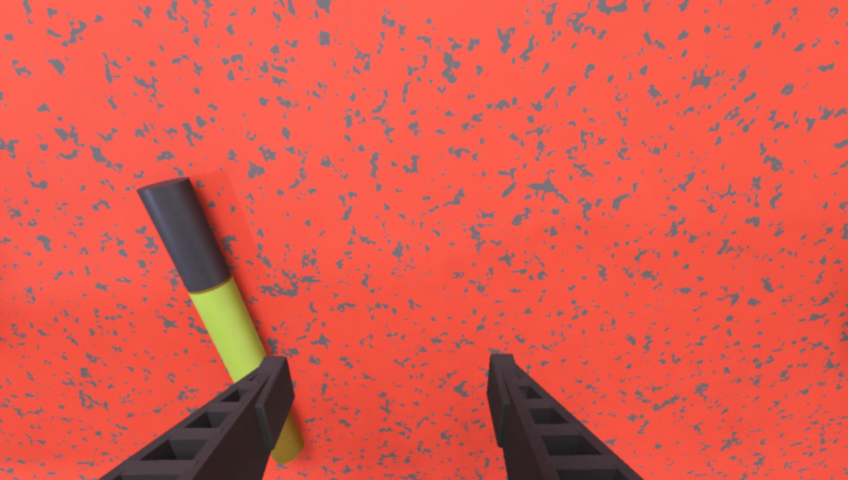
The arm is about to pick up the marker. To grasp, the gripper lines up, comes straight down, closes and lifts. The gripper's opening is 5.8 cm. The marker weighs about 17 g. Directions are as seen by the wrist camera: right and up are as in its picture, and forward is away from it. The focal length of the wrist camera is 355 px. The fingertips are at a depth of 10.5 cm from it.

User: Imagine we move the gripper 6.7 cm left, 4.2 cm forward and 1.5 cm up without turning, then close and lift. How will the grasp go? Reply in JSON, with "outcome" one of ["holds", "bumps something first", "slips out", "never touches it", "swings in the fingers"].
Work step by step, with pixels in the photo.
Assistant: Open fingertips: (166, 301) and (307, 299)
Their height above the table: 0.7 cm
Way in: clear.
The fingers overlap it by 0.9 cm from their tips.
Width at the pads: 1.6 cm
Once gripped, the pads press on it head-on.
Weight: about 17 g
Center of mass: (237, 339), 1.9 cm horizontally from the middle of where it's gripped
The pads can hold that.
Answer: {"outcome": "holds"}

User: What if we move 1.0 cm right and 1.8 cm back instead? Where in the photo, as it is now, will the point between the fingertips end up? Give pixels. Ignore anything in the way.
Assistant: (423, 406)

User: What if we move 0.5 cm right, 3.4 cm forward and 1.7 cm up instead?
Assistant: (411, 298)

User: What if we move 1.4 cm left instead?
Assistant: (343, 375)

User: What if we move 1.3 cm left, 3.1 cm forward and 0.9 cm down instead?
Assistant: (362, 369)

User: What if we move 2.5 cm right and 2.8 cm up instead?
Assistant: (473, 280)

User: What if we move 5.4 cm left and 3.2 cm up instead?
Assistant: (207, 268)

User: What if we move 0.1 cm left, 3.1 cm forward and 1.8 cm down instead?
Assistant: (396, 391)
